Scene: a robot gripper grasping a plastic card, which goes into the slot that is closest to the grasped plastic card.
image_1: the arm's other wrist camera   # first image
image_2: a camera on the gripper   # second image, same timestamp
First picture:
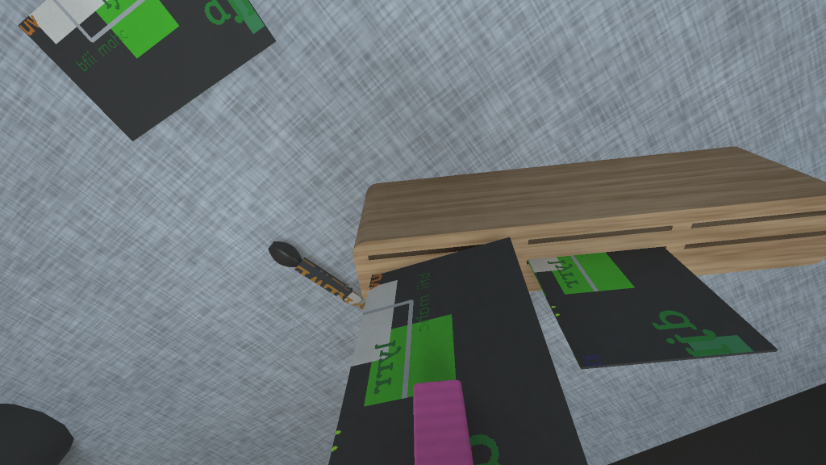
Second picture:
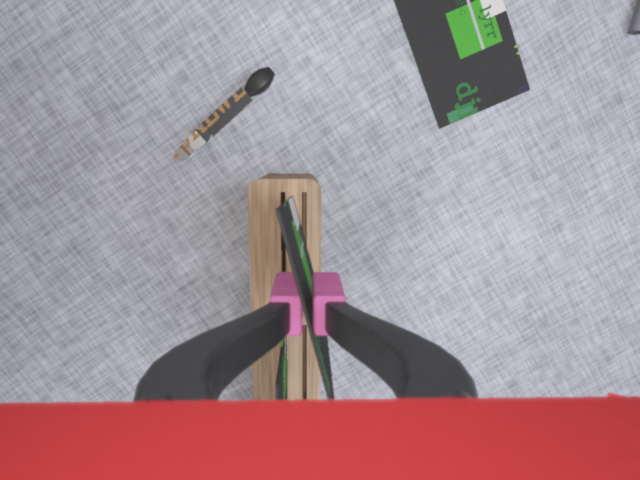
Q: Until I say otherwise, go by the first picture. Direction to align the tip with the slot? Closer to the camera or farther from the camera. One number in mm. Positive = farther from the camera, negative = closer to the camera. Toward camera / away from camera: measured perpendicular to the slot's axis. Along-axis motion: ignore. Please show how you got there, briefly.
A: The first picture: tip at (438, 258), slot at (438, 251)
The second picture: tip at (308, 255), slot at (304, 252)
Let g be the gap along the axis, d the offset away from the first picture's camera, and s the offset to the right in the first picture
s ≈ -0.5 mm
In the first picture it looks 2.6 mm out along the axis: 0.56 g + 0.83 d = 2.6
In the second picture it looks 1.6 mm across the axis (right is positive): -1.0 d + 0.07 s = 1.6
Solving: g = 7.1 mm, d = -1.6 mm
=> +1.6
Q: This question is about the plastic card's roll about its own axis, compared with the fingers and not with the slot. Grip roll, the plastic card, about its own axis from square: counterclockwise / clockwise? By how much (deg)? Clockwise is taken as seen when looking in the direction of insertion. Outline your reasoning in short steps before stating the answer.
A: Across its tip, its midline runs from (375, 276) to (506, 238)
Square in the fingers, that would run from (370, 262) to (508, 253)
So it's rolled about 15° counterclockwise
=> Counterclockwise, 15 deg
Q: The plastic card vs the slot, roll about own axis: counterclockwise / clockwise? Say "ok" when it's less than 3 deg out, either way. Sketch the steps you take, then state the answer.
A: Across its tip, its midline runs from (375, 276) to (506, 238)
Matched to the slot, that would run from (370, 262) to (508, 253)
So it's rolled about 15° counterclockwise
=> Counterclockwise
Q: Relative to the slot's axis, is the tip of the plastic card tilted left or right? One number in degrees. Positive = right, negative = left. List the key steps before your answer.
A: Tip at (438, 258)
50 mm back along its center line: (440, 371)
If it were straight, that would be at (452, 370)
The difference has a component of 12.1 px left
At about 3.94 px/mm, that's 12.1 / 3.94 = 3.1 mm
Its back end leans asin(3.1 / 50) = 4° that way, so its tip points right
=> +4
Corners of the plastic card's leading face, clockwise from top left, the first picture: (374, 275), (505, 237), (506, 239), (375, 276)
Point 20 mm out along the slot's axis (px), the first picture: (442, 283)
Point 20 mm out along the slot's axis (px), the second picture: (304, 264)
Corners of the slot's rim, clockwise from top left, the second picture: (302, 192), (307, 192), (307, 310), (302, 310)
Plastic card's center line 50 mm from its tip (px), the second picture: (307, 282)
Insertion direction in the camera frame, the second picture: [-0.03, -0.20, 0.98]
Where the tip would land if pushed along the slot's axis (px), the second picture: (308, 251)
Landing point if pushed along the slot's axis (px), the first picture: (436, 247)
